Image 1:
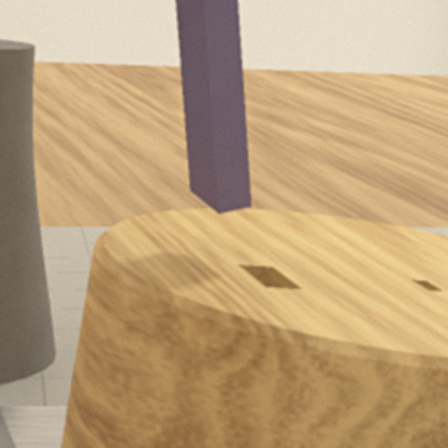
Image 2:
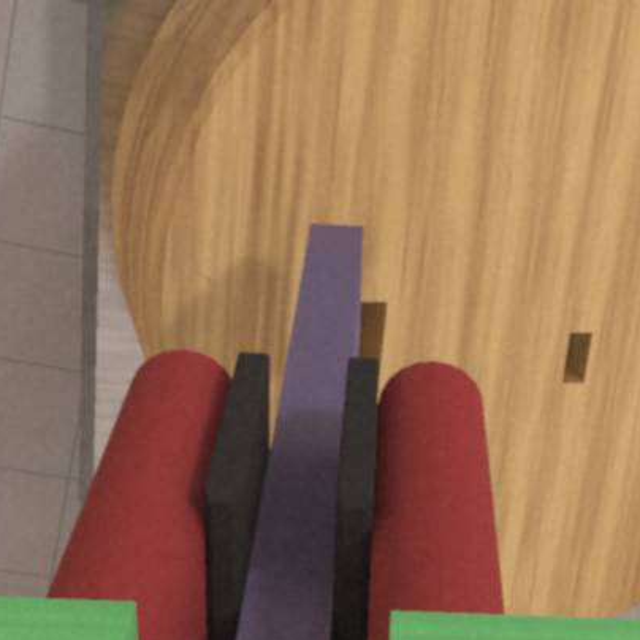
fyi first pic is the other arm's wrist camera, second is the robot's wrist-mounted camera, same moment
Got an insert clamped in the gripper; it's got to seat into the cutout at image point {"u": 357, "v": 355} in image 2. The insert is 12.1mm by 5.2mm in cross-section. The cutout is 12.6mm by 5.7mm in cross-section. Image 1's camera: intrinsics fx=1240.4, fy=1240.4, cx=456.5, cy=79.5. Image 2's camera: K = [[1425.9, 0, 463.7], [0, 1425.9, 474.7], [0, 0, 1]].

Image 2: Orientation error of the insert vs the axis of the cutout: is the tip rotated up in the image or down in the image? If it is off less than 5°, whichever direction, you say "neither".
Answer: neither
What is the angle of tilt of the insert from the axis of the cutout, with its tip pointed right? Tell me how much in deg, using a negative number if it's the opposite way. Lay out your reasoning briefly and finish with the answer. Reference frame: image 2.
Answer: Tip at (335, 281)
50 mm back along its center line: (304, 542)
If it were straight, that would be at (499, 490)
The difference has a component of 190.2 px left
At about 13.68 px/mm, that's 190.2 / 13.68 = 13.9 mm
Its back end leans asin(13.9 / 50) = 16° that way, so its tip points right
So: 16
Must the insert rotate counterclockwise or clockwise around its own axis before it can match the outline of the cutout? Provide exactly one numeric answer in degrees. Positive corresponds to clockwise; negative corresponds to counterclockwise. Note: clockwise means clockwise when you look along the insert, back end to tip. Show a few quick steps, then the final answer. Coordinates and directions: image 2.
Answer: Across its tip, its midline runs from (309, 280) to (361, 283)
Matched to the cutout, that would run from (310, 278) to (361, 284)
So it's rolled about 4° counterclockwise
So: 4
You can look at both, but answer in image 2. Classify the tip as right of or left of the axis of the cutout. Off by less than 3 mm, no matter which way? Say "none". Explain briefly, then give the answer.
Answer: Tip at (335, 281), cutout at (357, 355)
Gap along the axis ≈ 8.8 mm
Pushed straight in, it lands at (316, 257)
Its miss has a component of 36.7 px left
Scale that way ≈ 9.0 px/mm
Offset = 36.7 / 9.0 = 4.1 mm
So: Left
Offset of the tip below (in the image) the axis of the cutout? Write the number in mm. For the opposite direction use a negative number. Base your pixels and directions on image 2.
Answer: -11.7
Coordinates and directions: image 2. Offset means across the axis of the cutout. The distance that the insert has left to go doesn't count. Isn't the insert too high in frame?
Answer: Yes
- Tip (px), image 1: (220, 198)
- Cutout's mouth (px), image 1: (269, 276)
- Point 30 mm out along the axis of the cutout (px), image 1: (304, 76)
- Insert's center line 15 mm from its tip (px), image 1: (213, 104)
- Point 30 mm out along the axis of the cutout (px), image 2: (436, 466)
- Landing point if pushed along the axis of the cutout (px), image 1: (210, 255)
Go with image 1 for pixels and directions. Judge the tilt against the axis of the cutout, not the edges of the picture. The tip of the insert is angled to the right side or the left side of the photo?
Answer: It is angled to the right side.
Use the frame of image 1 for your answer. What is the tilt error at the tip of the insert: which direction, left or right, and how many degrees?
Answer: Right, 13°
